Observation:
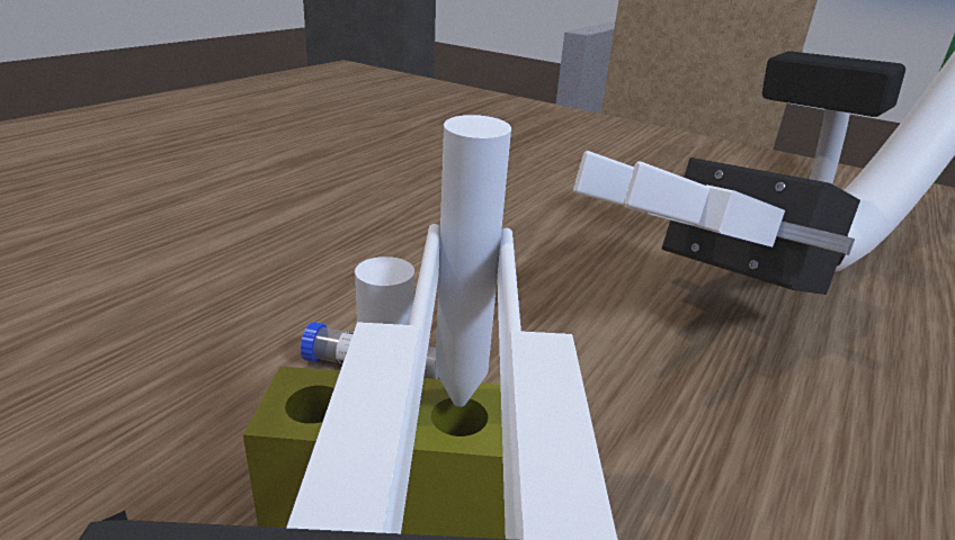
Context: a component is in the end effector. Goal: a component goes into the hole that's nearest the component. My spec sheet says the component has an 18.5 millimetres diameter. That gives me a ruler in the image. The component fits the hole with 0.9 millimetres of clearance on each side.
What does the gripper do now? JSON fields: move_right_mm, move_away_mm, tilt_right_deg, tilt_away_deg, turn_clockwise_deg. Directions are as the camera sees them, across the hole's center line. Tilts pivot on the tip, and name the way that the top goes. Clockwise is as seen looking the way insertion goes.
{"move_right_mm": 0.3, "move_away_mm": -5.5, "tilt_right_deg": 0, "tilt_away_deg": 3, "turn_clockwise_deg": 0}
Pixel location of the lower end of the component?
(459, 402)
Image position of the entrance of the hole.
(459, 415)
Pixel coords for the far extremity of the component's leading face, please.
(459, 397)
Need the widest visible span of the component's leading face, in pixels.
13 px
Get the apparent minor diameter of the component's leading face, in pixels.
9 px
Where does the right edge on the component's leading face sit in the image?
(465, 402)
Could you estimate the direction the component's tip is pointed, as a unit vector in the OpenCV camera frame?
[-0.06, 0.85, 0.53]
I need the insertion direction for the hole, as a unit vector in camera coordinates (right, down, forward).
[-0.06, 0.87, 0.48]
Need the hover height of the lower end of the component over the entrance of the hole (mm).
2 mm
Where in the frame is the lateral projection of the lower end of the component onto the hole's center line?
(459, 412)
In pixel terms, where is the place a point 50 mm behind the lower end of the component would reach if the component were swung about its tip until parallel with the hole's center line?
(466, 283)
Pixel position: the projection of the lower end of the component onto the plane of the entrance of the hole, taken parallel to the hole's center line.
(459, 405)
